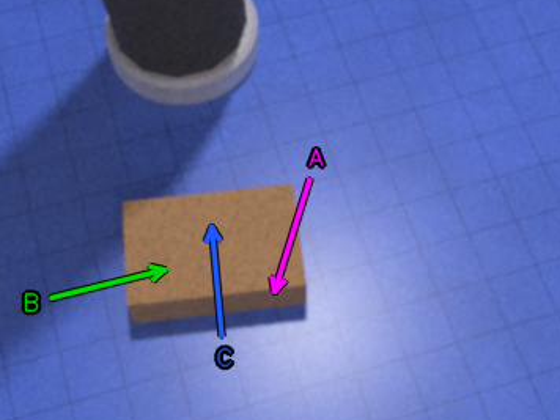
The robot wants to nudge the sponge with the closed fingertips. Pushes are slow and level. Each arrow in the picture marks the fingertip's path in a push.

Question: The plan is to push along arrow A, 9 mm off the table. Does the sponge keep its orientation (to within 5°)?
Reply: No.
